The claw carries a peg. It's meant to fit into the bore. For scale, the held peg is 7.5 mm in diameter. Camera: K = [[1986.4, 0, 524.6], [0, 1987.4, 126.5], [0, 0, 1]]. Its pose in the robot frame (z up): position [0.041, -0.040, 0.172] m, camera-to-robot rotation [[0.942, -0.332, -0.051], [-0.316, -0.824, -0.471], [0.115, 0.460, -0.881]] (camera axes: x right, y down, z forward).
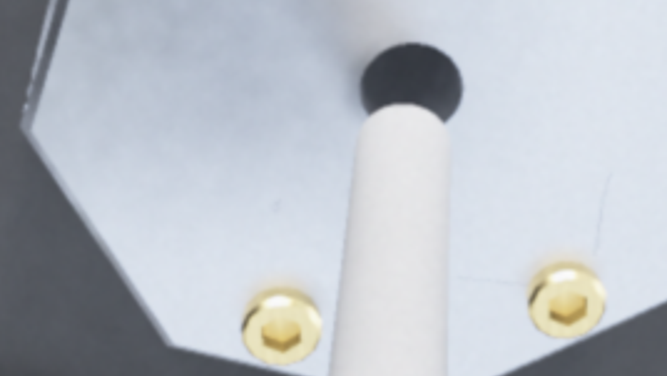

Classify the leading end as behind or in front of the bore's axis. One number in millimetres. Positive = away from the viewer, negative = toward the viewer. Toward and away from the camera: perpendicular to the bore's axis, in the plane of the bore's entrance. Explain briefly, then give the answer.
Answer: Leading end at x=403, y=149, bore at x=411, y=89
Gap along the axis ≈ 5.5 mm
Pushed straight in, it lands at x=399, y=117
Its miss has a component of 25.4 px away from the viewer
Scale that way ≈ 11.12 px/mm
Offset = 25.4 / 11.12 = 2.3 mm
So: 2.3

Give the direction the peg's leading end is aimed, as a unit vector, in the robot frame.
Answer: [0.07, -0.07, -0.99]

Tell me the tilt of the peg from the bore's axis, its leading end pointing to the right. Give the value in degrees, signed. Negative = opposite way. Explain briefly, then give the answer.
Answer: Leading end at x=403, y=149
30 mm back along its center line: x=389, y=350
If it were straight, that would be at x=431, y=366
The difference has a component of 39.5 px to the left
At about 15.53 px/mm, that's 39.5 / 15.53 = 2.5 mm
Its rear end leans asin(2.5 / 30) = 5° that way, so its leading end points to the right
So: 5

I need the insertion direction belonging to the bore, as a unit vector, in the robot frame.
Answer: [0.00, 0.00, -1.00]

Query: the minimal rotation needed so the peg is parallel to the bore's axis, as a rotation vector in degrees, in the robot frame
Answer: [4, 4, 0]

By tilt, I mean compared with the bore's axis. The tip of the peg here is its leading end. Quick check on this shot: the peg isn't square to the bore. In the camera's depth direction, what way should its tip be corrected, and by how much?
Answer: Toward the camera, 3°

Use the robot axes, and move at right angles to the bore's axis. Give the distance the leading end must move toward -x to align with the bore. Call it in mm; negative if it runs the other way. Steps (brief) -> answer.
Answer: Move to the right ≈ 1.3 mm, along [0.97, -0.23, 0.00]
Move away from the viewer ≈ -2.3 mm, along [-0.23, -0.97, 0.00]
x: 1.3 × 0.97 + -2.3 × -0.23 = 1.8 mm
So: -1.8
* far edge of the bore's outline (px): x=417, y=135
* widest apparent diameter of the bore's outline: 104 px
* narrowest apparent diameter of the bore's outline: 93 px
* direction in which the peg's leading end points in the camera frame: [-0.03, -0.42, 0.91]
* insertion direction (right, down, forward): [-0.11, -0.46, 0.88]
